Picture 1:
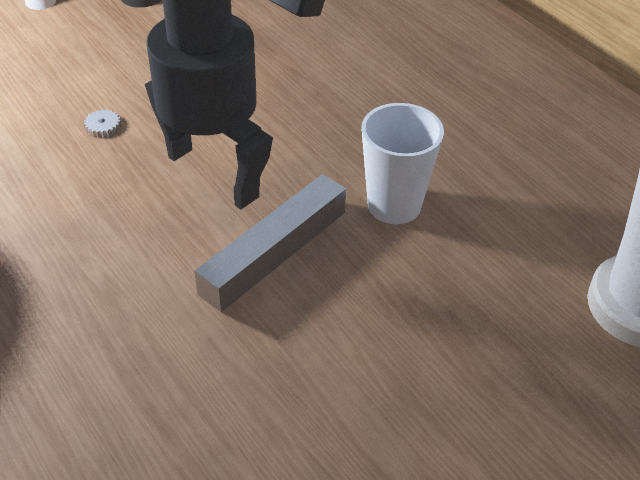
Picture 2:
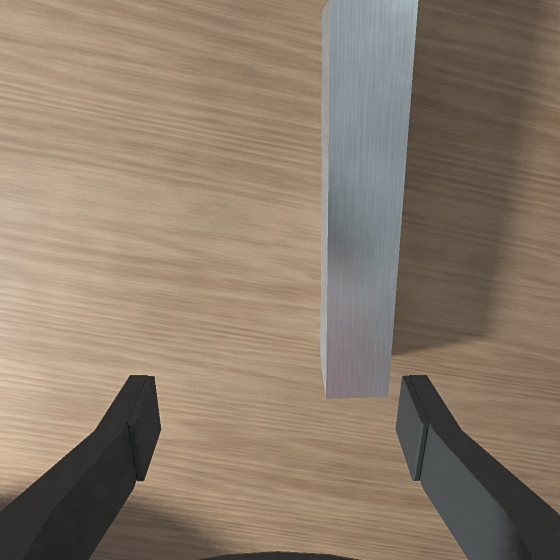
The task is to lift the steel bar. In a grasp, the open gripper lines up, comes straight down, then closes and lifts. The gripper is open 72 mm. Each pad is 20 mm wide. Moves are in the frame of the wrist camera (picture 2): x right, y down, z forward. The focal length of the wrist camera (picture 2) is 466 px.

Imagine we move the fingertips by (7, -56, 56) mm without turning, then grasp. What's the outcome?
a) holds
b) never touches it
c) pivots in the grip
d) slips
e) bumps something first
e
